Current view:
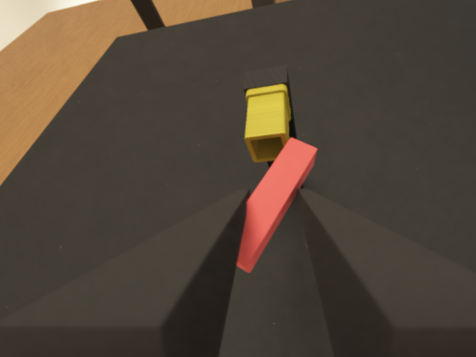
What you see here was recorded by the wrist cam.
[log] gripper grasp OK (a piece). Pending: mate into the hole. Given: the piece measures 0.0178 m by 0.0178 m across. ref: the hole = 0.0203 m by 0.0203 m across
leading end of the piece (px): (303, 150)
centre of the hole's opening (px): (268, 148)
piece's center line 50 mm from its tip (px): (262, 215)
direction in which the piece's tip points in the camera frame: [0.52, -0.76, 0.39]
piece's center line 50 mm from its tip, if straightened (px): (309, 224)
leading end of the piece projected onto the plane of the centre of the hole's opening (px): (302, 144)
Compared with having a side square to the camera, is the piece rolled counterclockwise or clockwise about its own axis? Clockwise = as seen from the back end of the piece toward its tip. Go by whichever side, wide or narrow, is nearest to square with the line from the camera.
counterclockwise
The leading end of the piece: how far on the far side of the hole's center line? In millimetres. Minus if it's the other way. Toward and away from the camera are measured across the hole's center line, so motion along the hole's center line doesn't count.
-2.6
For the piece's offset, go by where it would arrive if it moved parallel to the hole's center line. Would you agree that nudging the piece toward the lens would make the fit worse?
Yes
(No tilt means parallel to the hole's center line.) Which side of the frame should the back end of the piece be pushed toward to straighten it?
Right
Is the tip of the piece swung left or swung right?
It's swung right.
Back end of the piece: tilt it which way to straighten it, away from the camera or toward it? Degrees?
Toward the camera, 4°
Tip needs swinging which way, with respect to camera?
Away from the camera.
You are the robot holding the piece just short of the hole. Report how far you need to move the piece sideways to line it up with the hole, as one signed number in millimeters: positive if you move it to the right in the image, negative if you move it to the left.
-22.7 mm
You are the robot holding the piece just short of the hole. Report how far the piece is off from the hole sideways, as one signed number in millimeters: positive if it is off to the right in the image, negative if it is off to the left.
+22.7 mm
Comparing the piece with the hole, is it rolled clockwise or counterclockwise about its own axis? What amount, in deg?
clockwise, 10°
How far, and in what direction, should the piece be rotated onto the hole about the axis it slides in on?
10 degrees counterclockwise
